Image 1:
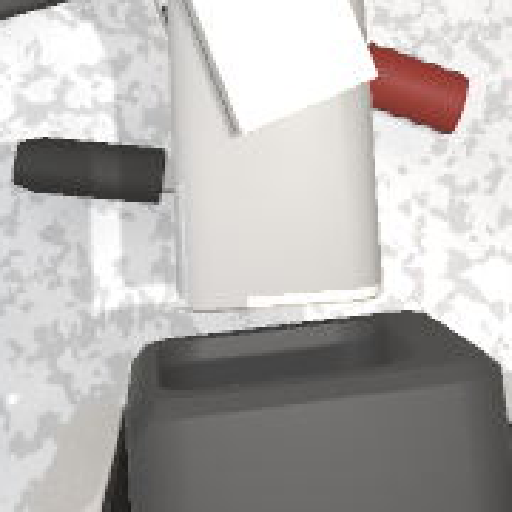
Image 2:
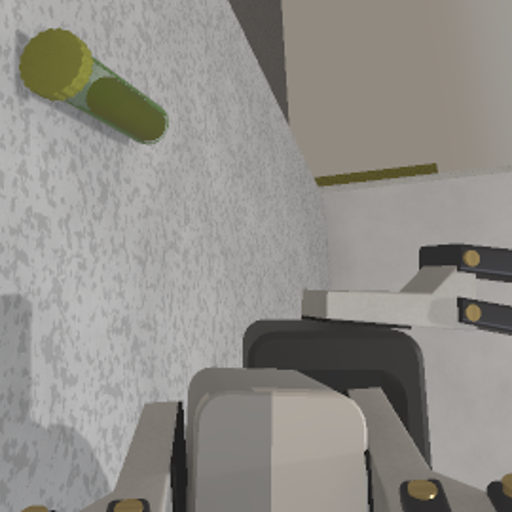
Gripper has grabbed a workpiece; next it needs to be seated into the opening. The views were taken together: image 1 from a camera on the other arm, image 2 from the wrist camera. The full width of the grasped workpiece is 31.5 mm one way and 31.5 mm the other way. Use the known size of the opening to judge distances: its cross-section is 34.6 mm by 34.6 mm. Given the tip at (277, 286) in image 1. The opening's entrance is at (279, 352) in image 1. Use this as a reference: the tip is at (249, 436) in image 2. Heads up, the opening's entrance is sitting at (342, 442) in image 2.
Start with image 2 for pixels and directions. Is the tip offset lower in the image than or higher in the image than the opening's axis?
higher

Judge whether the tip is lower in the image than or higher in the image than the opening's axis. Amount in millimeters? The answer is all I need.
higher, 2.4 mm

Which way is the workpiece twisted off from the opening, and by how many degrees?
Clockwise, 2°

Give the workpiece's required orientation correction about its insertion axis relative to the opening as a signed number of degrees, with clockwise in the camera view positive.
-2°

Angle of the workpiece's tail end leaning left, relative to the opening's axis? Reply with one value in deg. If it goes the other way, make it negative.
-4

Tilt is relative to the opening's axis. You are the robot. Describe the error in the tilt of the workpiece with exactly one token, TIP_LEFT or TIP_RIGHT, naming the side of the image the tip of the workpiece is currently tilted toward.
TIP_LEFT

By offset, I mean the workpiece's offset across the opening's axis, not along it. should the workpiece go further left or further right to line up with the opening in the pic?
further right

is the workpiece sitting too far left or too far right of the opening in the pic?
too far left

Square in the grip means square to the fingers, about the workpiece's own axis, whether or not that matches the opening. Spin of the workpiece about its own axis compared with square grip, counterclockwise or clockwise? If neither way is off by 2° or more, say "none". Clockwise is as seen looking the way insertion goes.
clockwise

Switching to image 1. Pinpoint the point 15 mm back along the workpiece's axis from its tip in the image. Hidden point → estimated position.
(272, 190)

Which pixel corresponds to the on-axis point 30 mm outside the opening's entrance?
(260, 131)

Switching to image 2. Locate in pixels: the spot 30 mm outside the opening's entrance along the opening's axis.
(363, 472)

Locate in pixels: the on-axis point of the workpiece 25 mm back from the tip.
(261, 456)

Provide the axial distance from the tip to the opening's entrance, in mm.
5.5 mm

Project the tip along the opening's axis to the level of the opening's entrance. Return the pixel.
(248, 432)

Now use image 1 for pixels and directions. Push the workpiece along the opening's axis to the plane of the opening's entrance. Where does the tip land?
(280, 322)

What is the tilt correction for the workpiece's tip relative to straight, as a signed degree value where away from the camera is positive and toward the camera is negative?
-4°
